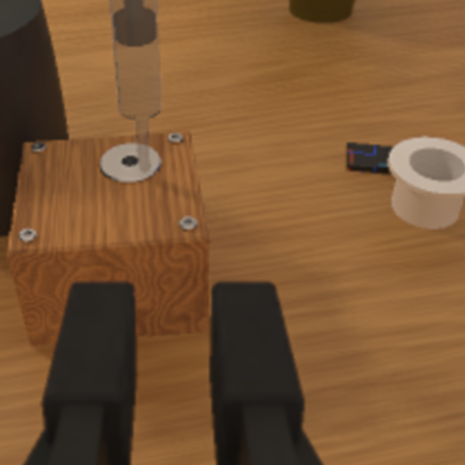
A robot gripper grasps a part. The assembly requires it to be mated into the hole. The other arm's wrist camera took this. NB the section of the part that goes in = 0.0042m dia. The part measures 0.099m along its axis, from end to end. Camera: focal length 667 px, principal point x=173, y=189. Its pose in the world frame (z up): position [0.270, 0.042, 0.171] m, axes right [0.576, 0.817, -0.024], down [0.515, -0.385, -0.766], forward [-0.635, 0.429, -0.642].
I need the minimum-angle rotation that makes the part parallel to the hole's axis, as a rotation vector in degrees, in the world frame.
[0, 0, 0]
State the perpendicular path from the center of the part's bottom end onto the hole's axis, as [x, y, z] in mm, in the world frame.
[-8.2, -0.1, 0.0]
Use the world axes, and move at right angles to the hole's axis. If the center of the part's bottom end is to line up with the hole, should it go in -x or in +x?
-x
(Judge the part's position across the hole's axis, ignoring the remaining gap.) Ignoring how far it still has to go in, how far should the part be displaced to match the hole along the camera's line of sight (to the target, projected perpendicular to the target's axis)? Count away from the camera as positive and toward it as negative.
+7.0 mm
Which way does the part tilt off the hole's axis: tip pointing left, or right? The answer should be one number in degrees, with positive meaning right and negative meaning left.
0
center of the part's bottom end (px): x=144, y=168
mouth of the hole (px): x=130, y=161
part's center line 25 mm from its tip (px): x=139, y=99
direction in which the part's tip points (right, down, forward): [0.02, 0.77, 0.64]
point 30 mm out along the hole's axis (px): x=123, y=78
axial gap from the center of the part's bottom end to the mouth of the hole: 2.0 mm
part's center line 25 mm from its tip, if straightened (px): x=139, y=99
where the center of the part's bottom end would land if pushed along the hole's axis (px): x=144, y=173
